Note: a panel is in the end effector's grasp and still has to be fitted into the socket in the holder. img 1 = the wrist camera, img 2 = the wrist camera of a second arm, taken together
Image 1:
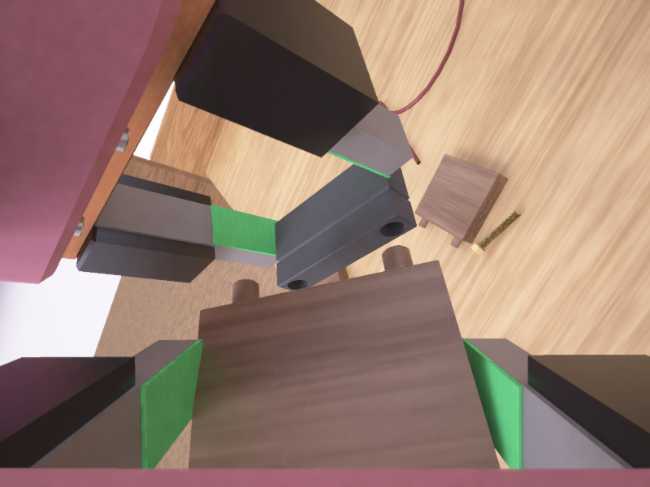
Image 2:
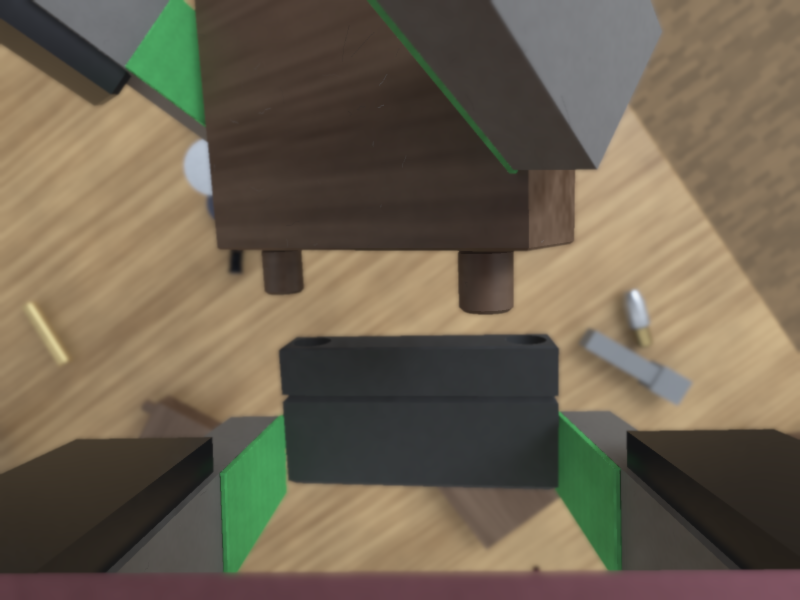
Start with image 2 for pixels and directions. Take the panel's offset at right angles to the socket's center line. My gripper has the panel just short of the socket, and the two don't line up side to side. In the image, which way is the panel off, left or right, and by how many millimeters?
Left, 8.1 mm
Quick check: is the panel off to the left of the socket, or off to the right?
It's off to the left.
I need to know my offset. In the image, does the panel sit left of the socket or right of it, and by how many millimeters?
Left of it, 8.1 mm
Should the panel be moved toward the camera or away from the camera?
away from the camera
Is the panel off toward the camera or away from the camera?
toward the camera
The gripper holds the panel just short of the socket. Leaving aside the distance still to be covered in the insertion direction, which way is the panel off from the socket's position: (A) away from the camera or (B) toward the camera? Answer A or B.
B
